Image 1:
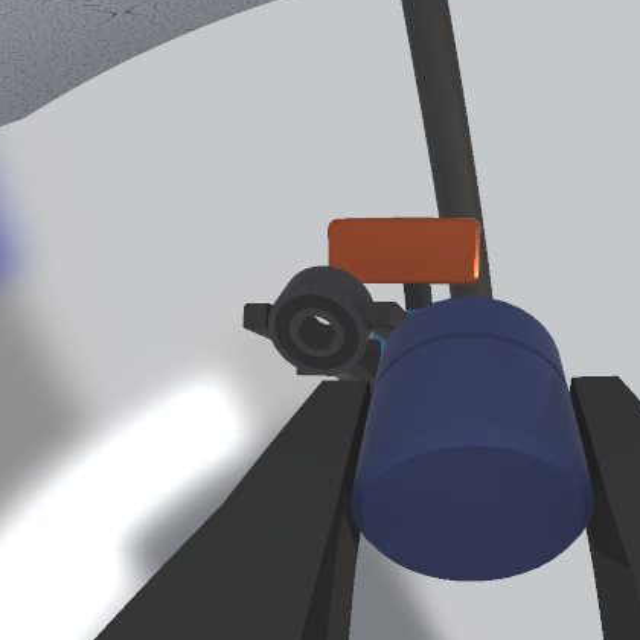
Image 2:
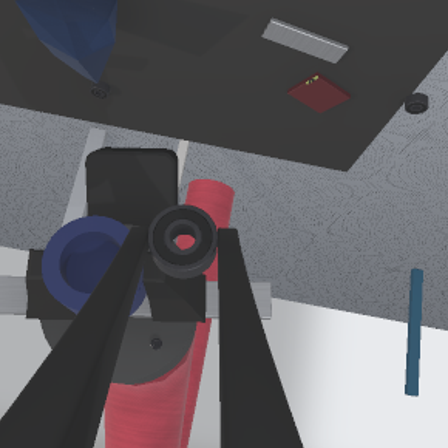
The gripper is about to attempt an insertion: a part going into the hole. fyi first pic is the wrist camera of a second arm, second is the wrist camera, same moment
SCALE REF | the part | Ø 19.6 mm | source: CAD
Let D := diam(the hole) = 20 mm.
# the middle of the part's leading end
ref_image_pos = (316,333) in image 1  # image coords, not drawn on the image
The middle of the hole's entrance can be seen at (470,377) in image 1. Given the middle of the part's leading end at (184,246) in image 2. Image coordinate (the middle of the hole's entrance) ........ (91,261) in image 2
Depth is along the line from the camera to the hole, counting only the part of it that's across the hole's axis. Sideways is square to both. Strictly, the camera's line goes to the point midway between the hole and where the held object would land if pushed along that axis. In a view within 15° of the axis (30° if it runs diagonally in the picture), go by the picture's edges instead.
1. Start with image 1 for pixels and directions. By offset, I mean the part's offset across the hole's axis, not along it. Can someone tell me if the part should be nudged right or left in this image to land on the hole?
It should be nudged right.
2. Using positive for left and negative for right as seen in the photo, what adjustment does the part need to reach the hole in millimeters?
-28.3 mm
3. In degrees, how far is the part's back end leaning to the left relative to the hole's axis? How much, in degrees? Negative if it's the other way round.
-2.4
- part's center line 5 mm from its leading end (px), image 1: (323,319)
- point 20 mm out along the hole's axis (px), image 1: (469,317)
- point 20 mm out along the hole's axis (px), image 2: (78,242)
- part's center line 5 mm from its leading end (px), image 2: (183,241)
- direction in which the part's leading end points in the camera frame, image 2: [-0.02, 0.33, 0.94]
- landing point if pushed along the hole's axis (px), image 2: (184,256)
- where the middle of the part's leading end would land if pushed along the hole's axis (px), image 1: (301,367)
